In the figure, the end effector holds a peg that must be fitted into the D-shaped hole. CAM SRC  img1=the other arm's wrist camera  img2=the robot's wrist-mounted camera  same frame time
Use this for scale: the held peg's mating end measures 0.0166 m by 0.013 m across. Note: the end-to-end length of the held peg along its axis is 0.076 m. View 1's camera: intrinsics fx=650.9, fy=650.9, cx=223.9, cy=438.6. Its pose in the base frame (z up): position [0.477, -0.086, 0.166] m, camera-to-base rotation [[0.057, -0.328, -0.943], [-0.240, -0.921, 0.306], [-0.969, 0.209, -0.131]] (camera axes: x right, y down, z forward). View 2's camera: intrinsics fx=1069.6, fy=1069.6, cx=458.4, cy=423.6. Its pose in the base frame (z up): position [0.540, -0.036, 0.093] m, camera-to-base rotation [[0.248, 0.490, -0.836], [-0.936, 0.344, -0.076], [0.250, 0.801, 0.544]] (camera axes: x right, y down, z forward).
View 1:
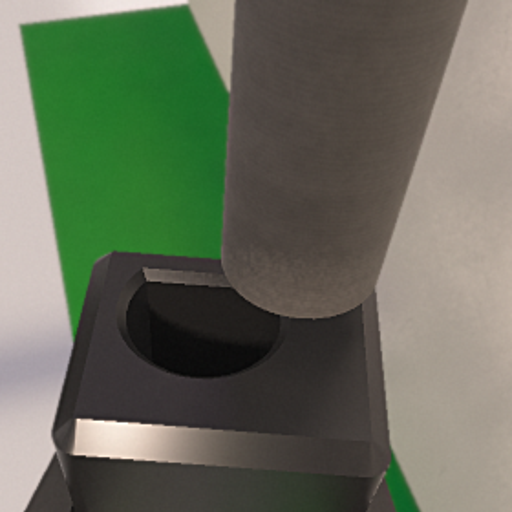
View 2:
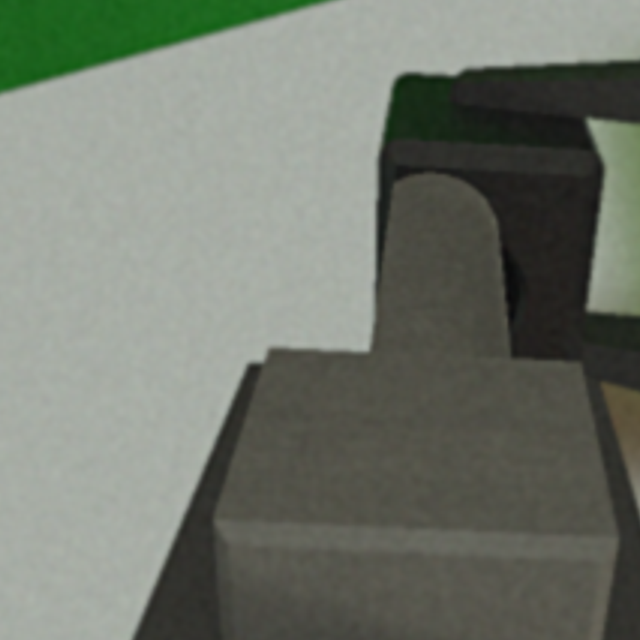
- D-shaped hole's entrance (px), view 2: (455, 297)
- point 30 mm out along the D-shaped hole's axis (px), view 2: (456, 414)
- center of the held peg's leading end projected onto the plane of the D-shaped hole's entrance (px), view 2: (431, 225)
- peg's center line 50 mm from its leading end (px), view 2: (420, 458)
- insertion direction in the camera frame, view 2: [0.00, -0.52, 0.86]
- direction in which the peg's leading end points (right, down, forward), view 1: [-0.05, 0.55, 0.84]
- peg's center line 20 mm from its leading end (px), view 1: (334, 75)
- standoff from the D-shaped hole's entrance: 4 mm
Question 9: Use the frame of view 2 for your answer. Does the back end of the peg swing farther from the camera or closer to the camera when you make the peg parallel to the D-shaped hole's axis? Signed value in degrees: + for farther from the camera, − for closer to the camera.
0
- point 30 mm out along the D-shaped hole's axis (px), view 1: (212, 1)
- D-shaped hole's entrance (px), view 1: (203, 310)
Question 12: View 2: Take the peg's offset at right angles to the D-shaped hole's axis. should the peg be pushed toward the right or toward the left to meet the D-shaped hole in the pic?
toward the right
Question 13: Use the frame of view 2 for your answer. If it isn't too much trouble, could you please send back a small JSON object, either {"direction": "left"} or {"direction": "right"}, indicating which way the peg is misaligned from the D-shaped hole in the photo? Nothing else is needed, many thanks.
{"direction": "left"}
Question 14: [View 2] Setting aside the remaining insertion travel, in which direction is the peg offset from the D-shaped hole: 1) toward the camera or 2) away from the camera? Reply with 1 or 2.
1
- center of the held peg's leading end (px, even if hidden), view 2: (431, 236)
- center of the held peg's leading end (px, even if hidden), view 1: (299, 267)
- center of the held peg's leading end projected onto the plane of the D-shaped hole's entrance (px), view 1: (294, 293)
